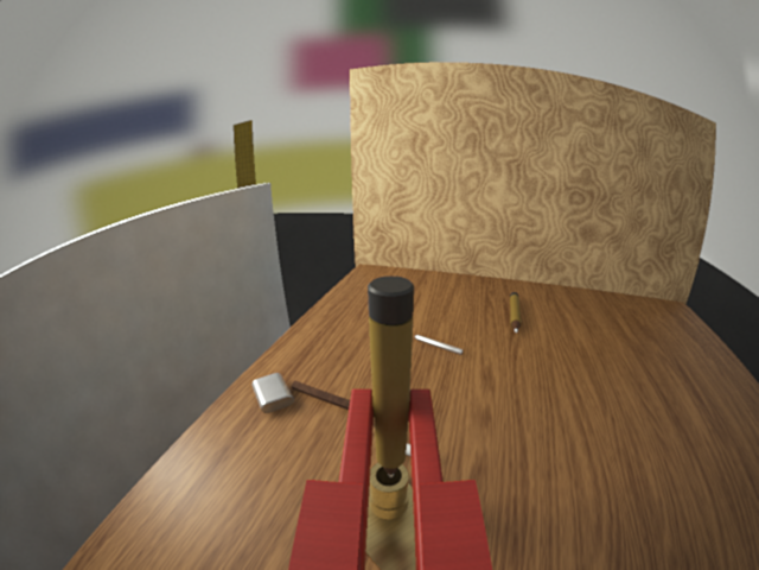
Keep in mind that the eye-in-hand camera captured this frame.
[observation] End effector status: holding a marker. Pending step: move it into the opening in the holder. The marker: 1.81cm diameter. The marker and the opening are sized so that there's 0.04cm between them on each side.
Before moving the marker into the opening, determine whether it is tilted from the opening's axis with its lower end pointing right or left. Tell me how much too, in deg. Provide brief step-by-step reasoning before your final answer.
Lower end at (391, 476)
50 mm back along its center line: (391, 432)
If it were straight, that would be at (391, 432)
The difference has a component of 0.0 px right
At about 1.82 px/mm, that's 0.0 / 1.82 = 0.0 mm
Its tail end leans asin(0.0 / 50) = 0° that way
Final answer: 0°
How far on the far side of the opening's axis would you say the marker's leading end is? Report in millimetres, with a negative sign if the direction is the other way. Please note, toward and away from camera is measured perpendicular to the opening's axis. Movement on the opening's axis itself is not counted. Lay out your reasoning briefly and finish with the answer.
Lower end at (391, 476), opening at (388, 475)
Gap along the axis ≈ 11.0 mm
Pushed straight in, it lands at (391, 483)
Its miss has a component of 8.1 px to the near side
Scale that way ≈ 1.17 px/mm
Offset = 8.1 / 1.17 = 6.9 mm
Final answer: -6.9
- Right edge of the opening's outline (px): (402, 475)
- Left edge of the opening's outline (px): (375, 475)
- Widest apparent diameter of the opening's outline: 26 px
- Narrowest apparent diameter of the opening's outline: 21 px
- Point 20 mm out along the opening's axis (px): (388, 460)
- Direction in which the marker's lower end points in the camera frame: [0.01, 0.91, 0.42]
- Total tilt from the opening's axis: 0°
